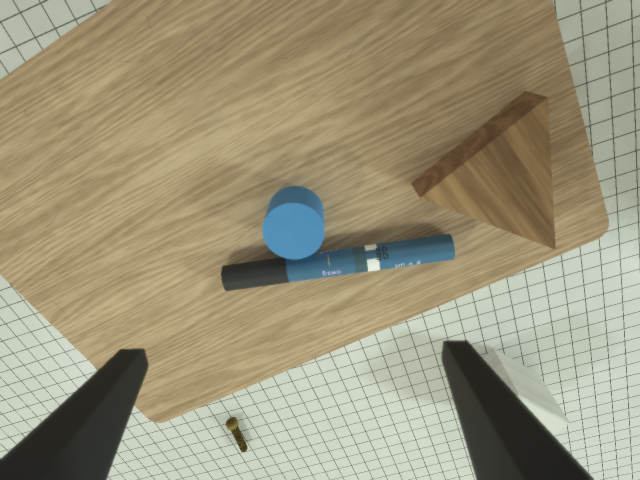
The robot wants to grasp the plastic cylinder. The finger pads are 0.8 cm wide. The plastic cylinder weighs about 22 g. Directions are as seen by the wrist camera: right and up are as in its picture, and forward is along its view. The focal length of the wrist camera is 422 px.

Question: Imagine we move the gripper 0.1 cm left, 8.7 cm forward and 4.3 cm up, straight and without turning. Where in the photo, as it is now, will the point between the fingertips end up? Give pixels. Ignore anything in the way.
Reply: (303, 225)

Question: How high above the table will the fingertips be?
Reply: 3.5 cm

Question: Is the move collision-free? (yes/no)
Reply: yes

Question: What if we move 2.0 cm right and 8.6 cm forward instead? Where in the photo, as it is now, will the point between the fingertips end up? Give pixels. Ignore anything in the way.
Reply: (342, 308)

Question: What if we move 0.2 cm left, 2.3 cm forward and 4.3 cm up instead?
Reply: (292, 219)
